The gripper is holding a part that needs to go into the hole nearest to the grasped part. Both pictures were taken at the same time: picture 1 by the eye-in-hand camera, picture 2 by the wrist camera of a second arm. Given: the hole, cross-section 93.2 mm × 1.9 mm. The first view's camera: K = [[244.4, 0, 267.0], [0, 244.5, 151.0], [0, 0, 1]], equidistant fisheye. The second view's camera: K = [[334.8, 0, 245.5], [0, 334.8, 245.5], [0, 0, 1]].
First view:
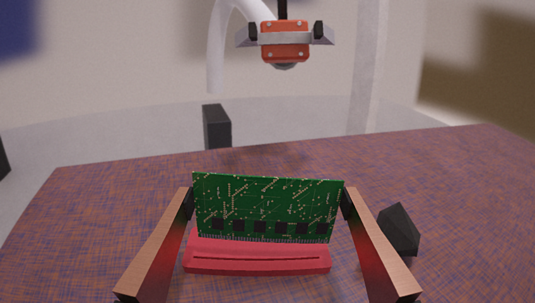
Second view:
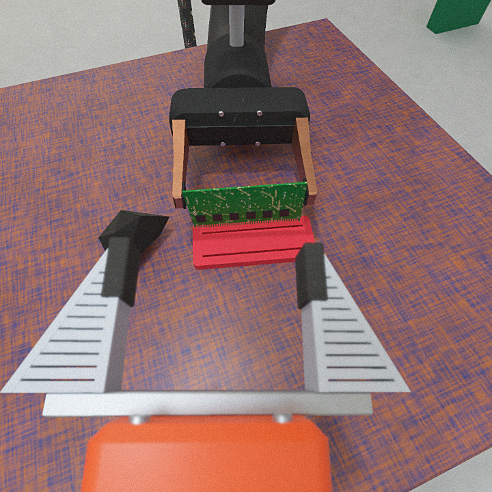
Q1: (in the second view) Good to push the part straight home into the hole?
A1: Not yet. Swing the part's tail end 3.5 deg to the far side, pivoting on its lower end. Roll it 2.1 deg counterclockwise, as seen from its tail end. Shift the part 5 mm right and 4 mm to the far side. Then guide it straight in.
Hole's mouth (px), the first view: x=256, y=259
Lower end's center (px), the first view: x=264, y=241
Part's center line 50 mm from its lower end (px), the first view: x=269, y=179
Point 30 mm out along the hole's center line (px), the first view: x=256, y=230
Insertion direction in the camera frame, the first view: [-0.03, 0.91, 0.42]
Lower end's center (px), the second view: x=247, y=223
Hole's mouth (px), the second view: x=252, y=229
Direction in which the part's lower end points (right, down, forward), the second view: [0.04, 0.47, 0.88]
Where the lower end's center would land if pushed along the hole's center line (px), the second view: x=247, y=233
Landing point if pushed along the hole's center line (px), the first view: x=263, y=255
